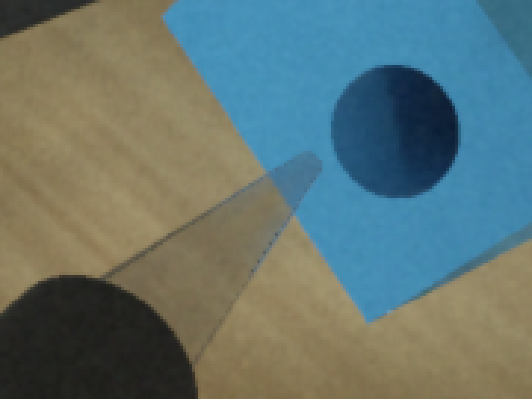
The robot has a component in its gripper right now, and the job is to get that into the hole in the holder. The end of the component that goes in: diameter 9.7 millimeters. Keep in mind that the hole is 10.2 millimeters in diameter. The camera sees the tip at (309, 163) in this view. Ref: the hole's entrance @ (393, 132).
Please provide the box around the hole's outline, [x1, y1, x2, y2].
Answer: [331, 64, 459, 198]

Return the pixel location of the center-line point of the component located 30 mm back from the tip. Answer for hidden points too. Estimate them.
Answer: (87, 379)

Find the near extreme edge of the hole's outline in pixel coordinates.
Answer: (454, 107)

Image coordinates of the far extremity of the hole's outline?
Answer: (336, 156)

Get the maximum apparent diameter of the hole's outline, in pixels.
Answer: 135 px

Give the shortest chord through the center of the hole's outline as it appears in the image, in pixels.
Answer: 127 px

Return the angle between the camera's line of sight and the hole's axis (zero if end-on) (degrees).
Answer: 31 deg

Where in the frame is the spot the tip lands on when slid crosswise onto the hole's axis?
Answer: (302, 170)

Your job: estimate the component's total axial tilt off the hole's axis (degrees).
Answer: 14 deg
